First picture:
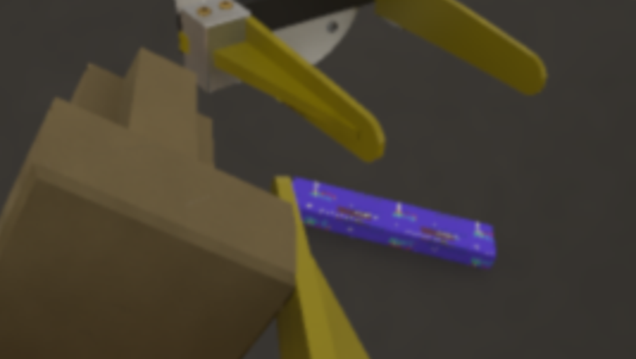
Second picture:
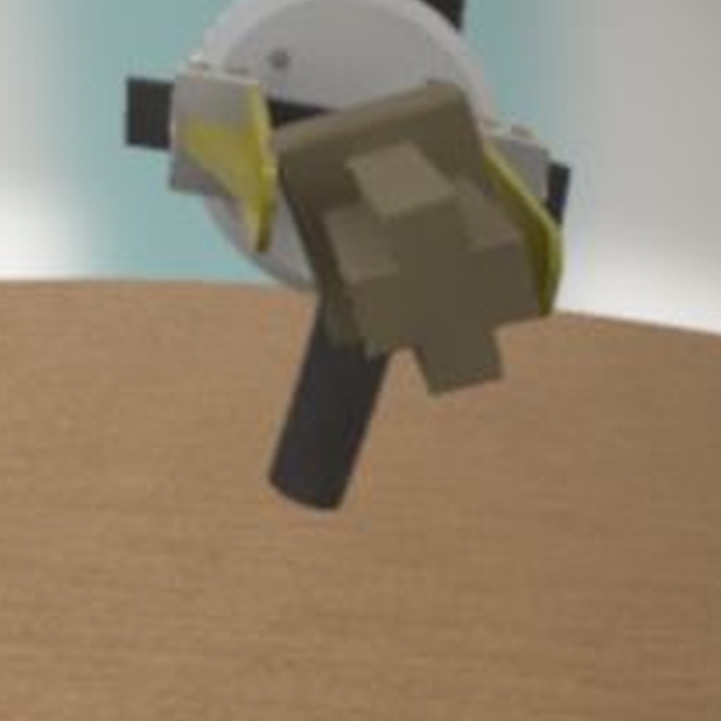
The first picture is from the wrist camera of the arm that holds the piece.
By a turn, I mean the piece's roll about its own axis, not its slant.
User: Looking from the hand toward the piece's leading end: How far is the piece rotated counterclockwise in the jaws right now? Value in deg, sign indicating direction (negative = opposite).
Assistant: -27
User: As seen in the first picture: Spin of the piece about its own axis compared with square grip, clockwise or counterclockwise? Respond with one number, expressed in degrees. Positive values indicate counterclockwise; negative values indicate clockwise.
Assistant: -27
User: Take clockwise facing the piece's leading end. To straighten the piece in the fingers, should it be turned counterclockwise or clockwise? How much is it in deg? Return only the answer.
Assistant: Clockwise, 27°
